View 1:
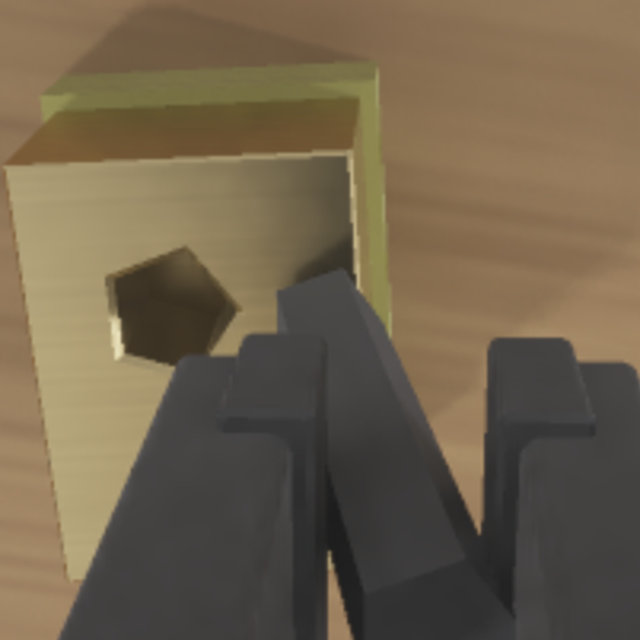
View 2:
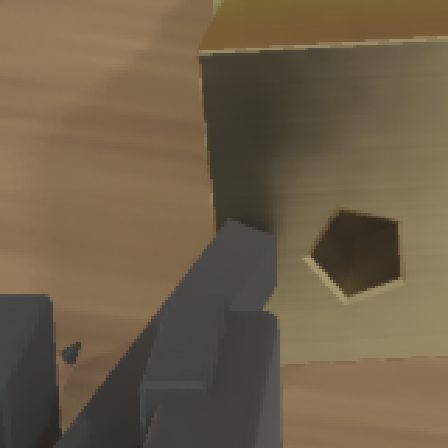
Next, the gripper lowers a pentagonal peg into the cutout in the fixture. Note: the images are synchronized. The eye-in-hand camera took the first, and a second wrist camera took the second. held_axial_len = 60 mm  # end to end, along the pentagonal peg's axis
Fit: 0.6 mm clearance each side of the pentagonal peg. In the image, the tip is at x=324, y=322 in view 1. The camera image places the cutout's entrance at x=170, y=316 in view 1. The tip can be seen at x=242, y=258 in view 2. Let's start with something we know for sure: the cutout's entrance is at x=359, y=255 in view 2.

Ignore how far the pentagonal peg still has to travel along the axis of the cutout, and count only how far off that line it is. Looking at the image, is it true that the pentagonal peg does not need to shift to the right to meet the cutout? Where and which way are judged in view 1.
Yes
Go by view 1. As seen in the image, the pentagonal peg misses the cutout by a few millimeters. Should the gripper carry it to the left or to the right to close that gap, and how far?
To the left, 14.1 mm
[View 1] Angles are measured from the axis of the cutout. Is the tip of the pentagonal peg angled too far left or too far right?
Too far left
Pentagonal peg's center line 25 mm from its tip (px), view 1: x=359, y=422
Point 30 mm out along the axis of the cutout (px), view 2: x=347, y=375
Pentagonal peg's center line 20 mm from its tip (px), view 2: x=192, y=331
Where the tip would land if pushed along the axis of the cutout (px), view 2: x=243, y=255
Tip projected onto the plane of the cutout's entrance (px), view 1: x=324, y=319
